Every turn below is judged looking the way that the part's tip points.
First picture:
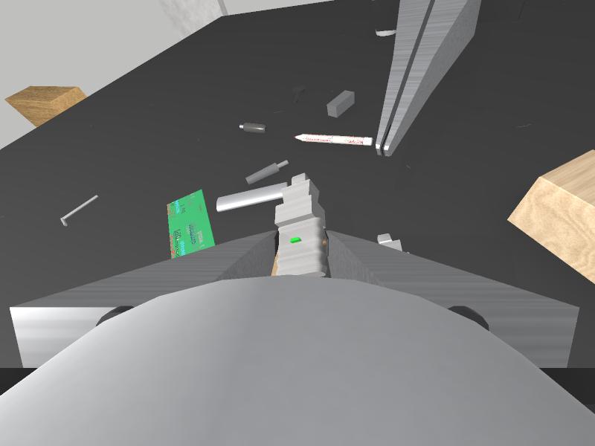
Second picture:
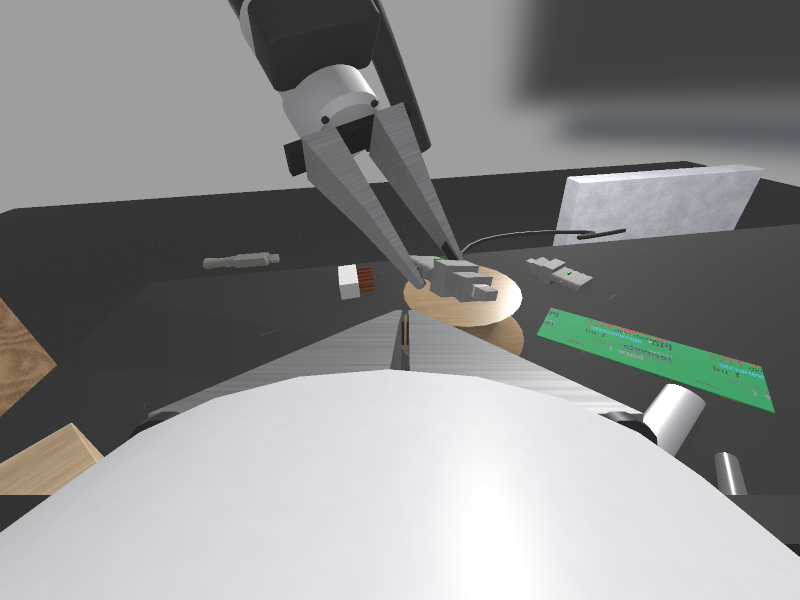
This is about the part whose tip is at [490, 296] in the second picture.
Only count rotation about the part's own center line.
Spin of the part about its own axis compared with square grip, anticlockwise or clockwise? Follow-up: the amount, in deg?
anticlockwise, 28°

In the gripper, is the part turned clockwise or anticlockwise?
anticlockwise
